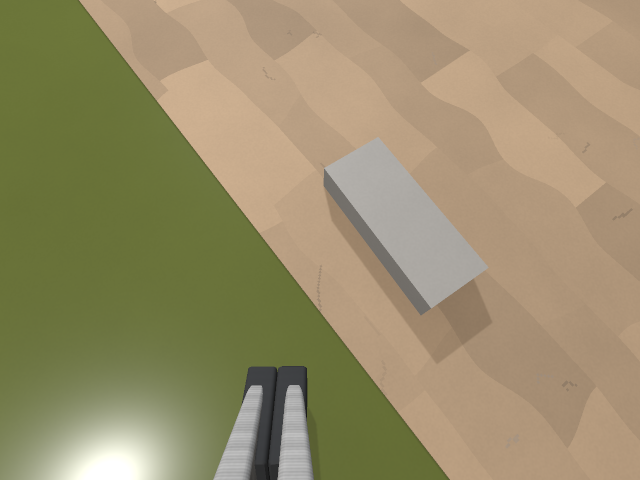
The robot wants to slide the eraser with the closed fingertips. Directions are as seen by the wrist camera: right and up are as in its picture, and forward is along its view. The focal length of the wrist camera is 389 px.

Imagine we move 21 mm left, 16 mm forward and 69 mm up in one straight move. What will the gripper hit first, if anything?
Nothing

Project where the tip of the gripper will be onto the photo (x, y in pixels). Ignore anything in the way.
(215, 130)
